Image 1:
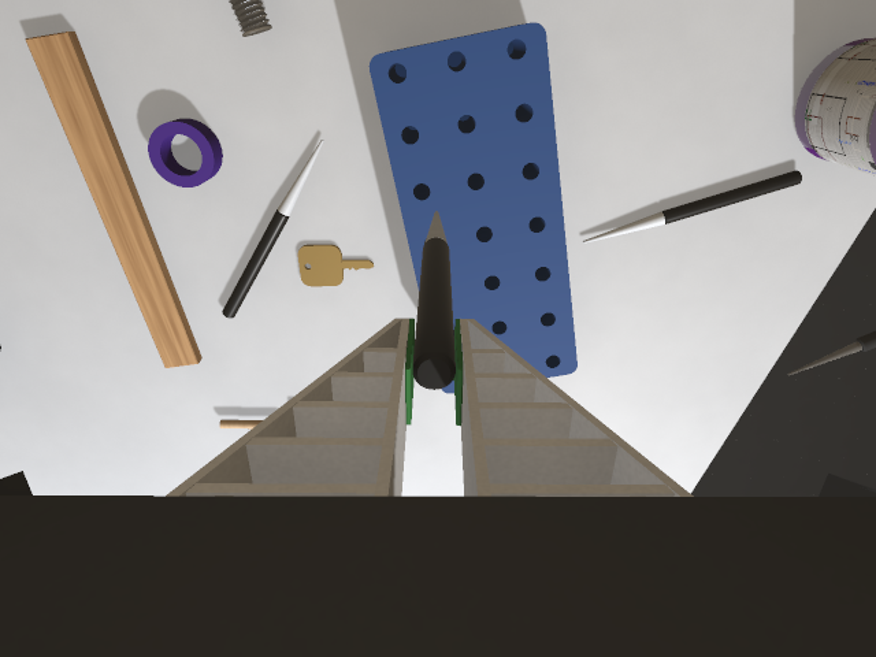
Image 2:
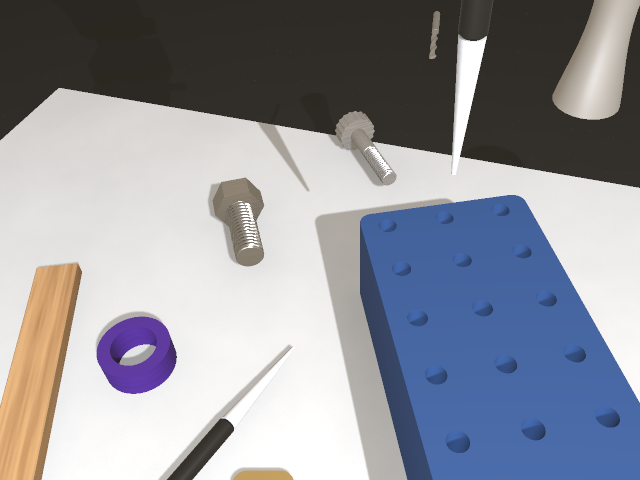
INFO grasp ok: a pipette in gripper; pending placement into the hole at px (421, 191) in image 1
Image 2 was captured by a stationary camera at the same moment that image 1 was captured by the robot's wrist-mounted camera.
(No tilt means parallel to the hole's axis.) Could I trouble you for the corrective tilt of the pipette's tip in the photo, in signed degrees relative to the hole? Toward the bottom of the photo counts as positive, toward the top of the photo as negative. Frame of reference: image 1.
-2°

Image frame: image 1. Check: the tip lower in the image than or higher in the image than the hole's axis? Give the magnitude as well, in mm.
Higher, 8.1 mm
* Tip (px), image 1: (436, 212)
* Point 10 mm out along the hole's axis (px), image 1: (421, 196)
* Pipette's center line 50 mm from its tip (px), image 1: (436, 251)
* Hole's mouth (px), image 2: (417, 317)
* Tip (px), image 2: (453, 173)
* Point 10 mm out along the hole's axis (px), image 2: (419, 302)
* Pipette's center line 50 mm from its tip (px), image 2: (473, 30)
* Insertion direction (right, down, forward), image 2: [0.04, 0.68, 0.74]
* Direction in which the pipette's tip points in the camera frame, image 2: [0.04, 0.70, 0.71]
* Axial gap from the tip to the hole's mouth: 69.0 mm
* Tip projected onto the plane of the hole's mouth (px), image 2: (434, 302)
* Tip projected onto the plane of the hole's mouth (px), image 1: (436, 175)
